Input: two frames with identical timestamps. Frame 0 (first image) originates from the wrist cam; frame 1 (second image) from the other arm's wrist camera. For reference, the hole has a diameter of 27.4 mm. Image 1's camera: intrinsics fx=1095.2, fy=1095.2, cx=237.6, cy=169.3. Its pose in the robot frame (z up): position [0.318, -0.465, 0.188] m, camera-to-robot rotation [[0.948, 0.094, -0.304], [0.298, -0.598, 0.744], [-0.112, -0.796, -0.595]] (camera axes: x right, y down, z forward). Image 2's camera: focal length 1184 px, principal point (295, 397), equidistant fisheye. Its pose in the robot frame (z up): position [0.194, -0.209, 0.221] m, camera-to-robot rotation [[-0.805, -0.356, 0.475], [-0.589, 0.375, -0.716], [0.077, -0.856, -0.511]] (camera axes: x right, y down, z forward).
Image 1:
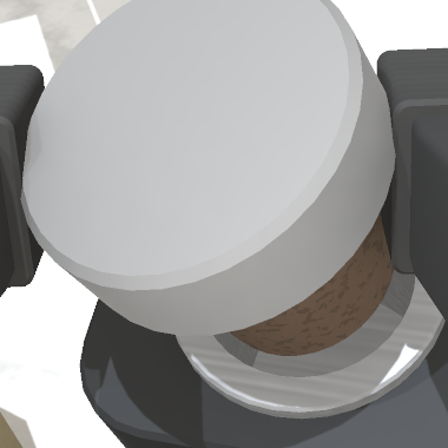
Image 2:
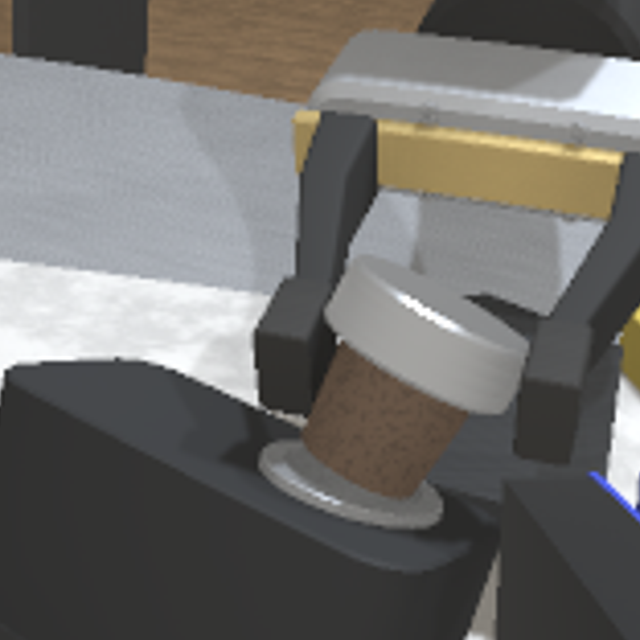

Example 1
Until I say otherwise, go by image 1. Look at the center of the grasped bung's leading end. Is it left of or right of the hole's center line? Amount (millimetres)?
0.0 mm
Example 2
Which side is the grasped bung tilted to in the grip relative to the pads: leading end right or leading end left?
Right
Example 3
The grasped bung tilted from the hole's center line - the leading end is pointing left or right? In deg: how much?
Right, 11°
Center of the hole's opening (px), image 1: (304, 274)
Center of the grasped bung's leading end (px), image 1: (301, 264)
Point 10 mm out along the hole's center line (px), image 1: (291, 234)
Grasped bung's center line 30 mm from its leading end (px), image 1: (197, 136)
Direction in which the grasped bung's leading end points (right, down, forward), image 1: [0.40, 0.50, 0.77]
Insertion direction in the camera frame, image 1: [0.21, 0.54, 0.81]
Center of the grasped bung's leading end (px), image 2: (357, 463)
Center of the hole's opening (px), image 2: (353, 475)
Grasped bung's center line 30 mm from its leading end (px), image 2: (434, 324)
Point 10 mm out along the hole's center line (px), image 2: (369, 426)
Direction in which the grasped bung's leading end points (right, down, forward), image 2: [-0.45, 0.85, 0.27]
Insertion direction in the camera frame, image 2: [-0.27, 0.93, 0.24]
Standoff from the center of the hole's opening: 2.5 mm
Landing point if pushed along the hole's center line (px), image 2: (353, 475)
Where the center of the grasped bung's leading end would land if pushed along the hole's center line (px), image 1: (305, 274)
